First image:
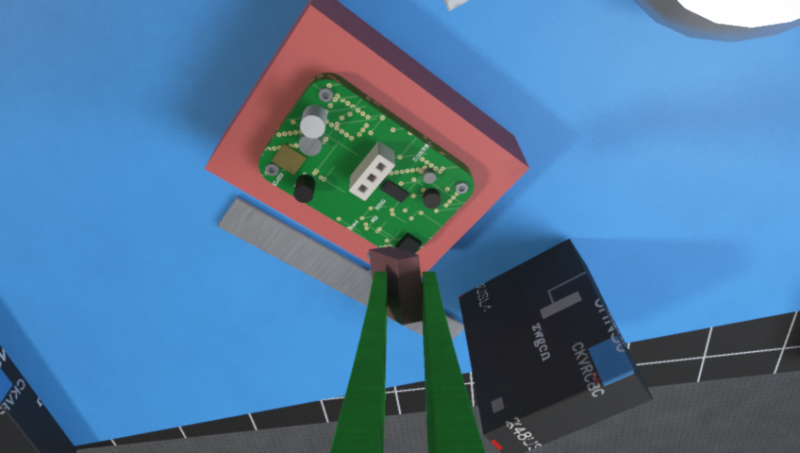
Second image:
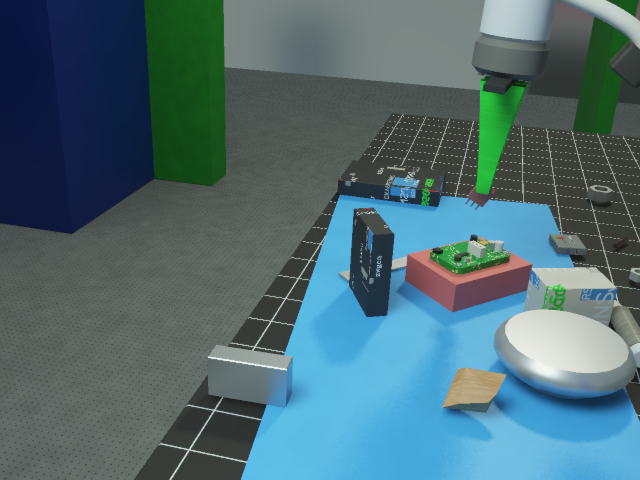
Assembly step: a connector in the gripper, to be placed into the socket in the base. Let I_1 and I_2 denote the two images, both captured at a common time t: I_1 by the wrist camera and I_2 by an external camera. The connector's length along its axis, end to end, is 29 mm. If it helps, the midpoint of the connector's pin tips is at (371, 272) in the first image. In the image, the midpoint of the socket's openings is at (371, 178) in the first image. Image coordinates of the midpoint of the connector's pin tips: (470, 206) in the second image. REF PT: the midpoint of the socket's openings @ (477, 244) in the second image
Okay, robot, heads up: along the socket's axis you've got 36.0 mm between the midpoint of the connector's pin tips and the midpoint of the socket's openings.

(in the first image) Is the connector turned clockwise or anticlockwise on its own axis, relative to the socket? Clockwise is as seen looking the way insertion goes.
anticlockwise
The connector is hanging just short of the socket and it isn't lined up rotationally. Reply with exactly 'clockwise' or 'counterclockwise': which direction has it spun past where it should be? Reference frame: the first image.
counterclockwise
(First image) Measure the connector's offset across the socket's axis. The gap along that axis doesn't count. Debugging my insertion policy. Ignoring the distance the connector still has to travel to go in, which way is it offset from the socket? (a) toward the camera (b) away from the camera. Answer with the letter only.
b
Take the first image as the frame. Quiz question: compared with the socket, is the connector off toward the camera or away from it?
Away from it
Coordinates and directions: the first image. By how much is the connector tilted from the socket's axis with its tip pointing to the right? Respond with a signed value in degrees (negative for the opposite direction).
-19
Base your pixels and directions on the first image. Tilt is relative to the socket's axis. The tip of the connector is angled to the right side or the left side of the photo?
It is angled to the left side.
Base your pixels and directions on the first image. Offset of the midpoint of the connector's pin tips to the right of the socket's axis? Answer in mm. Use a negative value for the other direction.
0
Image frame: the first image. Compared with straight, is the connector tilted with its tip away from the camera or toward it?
It's tilted with its tip away from the camera.
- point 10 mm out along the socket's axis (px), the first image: (371, 193)
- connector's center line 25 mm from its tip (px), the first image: (404, 287)
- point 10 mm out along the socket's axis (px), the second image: (478, 234)
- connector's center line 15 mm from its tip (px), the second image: (478, 196)
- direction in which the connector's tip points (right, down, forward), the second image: [-0.33, 0.54, 0.77]
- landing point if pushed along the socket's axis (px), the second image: (465, 242)
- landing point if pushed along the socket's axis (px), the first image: (372, 205)
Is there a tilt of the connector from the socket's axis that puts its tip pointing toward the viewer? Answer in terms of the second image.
no
